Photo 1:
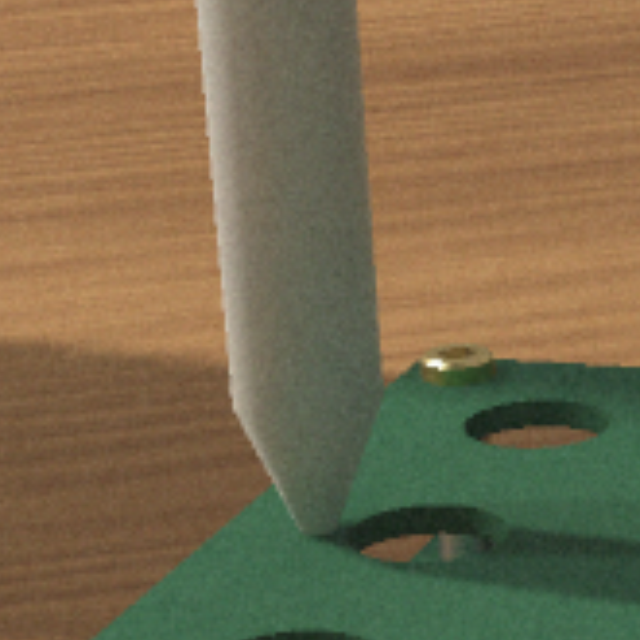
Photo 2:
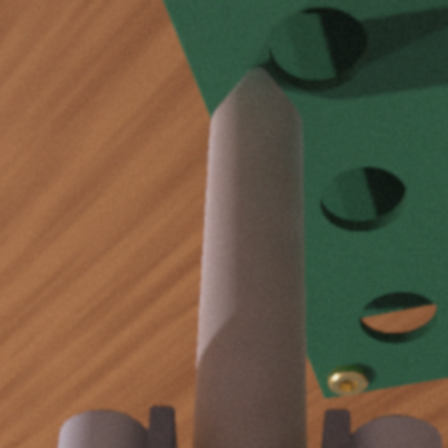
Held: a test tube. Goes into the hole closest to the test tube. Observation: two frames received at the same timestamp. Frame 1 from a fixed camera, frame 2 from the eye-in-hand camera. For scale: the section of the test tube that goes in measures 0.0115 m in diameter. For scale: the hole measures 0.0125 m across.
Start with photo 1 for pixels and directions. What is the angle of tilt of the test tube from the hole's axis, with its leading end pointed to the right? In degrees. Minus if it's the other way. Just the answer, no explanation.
0
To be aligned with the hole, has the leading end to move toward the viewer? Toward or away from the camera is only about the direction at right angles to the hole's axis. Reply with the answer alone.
yes
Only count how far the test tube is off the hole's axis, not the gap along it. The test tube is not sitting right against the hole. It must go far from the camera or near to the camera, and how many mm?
Near to the camera, by 2.0 mm.
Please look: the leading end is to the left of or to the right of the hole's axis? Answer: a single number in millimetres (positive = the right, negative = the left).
-8.4
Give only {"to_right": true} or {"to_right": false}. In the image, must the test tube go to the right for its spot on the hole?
{"to_right": true}
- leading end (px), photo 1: (318, 528)
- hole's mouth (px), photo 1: (428, 532)
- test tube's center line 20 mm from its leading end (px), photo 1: (298, 274)
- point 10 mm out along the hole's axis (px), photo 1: (420, 407)
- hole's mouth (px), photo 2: (318, 50)
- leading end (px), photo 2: (257, 76)
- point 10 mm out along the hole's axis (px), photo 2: (320, 100)
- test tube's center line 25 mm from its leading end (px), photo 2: (254, 210)
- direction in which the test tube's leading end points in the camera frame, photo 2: [0.06, -0.80, 0.59]
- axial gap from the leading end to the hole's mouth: 0.2 mm
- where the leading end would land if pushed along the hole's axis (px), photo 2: (257, 76)
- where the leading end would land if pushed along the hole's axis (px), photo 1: (318, 530)
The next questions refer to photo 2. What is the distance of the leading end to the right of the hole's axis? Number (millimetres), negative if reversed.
-7.9
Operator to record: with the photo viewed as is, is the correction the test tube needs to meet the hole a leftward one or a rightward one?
Rightward
